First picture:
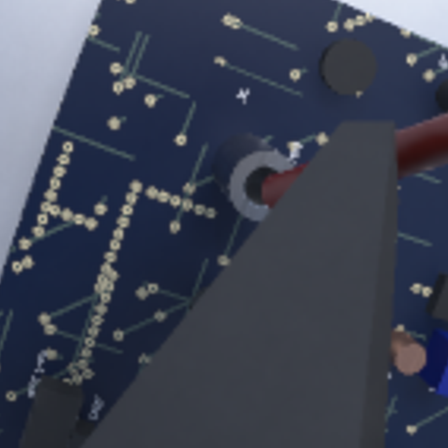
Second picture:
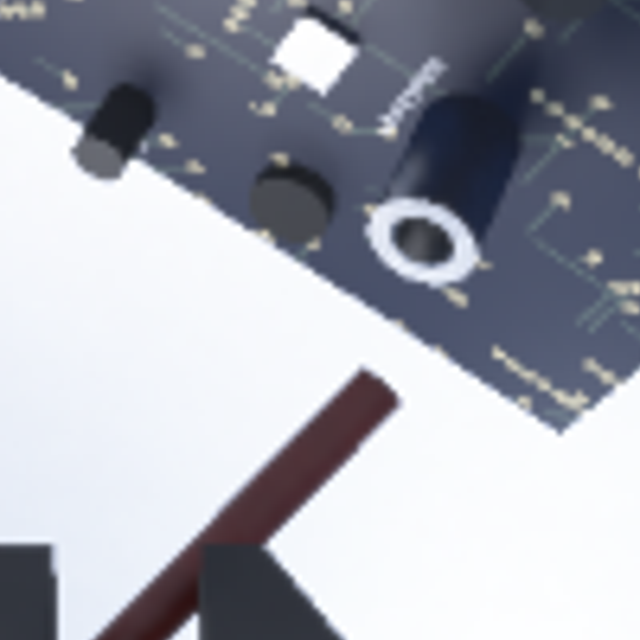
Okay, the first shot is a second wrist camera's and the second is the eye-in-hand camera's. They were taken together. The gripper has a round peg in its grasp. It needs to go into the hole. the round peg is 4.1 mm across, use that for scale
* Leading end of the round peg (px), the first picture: (277,194)
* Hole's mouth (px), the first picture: (264,186)
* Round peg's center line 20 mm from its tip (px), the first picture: (405,152)
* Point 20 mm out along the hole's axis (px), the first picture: (307,228)
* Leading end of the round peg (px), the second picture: (382,386)
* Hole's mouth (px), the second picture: (422,242)
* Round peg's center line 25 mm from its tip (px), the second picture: (140,631)
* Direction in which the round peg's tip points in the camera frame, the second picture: [0.70, -0.71, 0.03]
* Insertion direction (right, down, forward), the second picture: [0.39, -0.78, 0.48]
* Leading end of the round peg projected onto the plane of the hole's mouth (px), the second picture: (435,266)
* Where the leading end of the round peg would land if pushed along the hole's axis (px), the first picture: (253,170)

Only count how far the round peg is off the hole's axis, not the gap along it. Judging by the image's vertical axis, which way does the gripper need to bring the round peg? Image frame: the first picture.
Down

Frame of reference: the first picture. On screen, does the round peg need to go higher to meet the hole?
No

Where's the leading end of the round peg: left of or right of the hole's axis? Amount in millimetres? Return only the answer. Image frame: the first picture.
Left, 1.4 mm

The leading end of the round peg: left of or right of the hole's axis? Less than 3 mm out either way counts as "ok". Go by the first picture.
ok

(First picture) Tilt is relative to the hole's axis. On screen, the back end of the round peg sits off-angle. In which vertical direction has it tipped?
Up

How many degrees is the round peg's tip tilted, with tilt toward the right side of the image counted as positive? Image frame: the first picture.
-24°

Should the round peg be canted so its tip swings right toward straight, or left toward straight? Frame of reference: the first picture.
Right
